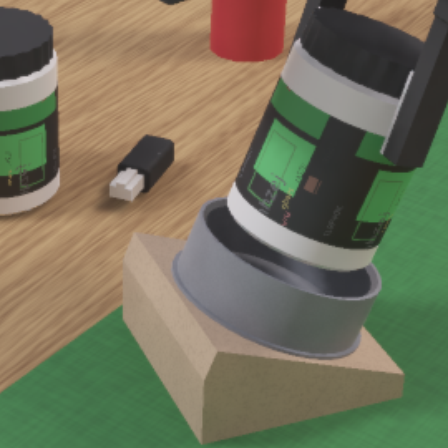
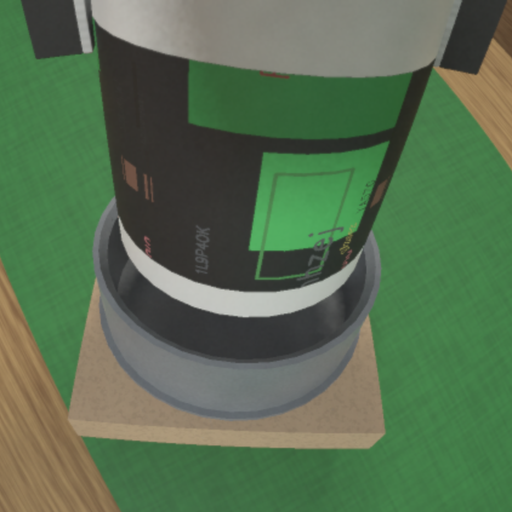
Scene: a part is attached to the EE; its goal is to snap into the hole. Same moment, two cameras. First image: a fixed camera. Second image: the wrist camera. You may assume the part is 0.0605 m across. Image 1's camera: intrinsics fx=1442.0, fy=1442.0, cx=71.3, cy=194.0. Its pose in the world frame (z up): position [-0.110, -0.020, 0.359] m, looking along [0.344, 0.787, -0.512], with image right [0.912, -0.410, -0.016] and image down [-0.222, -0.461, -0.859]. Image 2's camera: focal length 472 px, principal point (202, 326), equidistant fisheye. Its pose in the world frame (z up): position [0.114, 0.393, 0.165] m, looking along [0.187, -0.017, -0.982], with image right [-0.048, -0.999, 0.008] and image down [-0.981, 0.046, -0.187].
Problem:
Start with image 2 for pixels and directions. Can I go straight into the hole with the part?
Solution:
Yes. It's lined up and straight, so guide it straight in.
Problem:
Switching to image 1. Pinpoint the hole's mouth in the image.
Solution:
(290, 246)
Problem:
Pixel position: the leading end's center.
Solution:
(297, 232)
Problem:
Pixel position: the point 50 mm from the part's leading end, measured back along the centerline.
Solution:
(349, 118)
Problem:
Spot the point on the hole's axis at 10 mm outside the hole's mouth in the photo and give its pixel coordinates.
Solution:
(300, 224)
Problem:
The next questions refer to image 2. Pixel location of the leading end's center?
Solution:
(242, 220)
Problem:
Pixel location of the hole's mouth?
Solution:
(239, 238)
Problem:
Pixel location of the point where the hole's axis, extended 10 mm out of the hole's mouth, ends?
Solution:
(243, 210)
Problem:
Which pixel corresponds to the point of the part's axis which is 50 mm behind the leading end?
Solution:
(264, 33)
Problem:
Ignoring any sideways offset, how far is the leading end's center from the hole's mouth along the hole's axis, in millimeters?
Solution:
6.4 mm
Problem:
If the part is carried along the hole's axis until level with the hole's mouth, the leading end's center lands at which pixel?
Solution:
(239, 238)
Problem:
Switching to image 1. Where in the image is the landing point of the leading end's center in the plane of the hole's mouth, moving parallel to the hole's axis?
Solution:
(290, 246)
